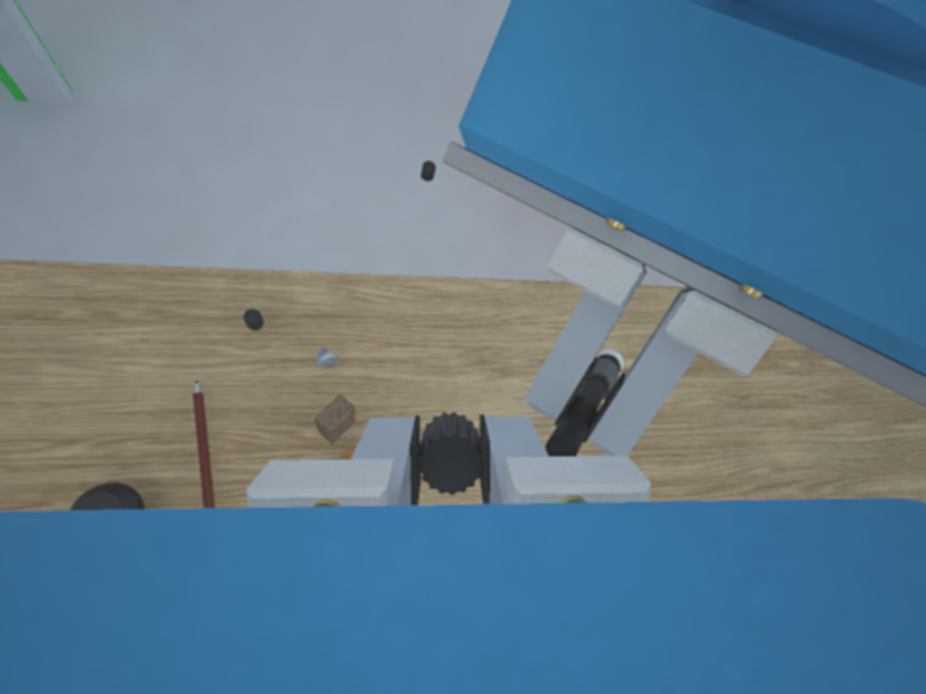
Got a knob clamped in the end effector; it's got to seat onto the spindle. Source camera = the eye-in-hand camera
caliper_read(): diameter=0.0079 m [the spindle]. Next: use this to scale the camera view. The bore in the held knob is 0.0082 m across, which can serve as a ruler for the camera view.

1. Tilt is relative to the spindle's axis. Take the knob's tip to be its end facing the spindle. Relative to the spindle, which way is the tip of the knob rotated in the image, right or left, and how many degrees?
Left, 24 degrees

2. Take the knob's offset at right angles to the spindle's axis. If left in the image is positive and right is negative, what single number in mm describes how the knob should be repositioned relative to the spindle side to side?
-28.2 mm
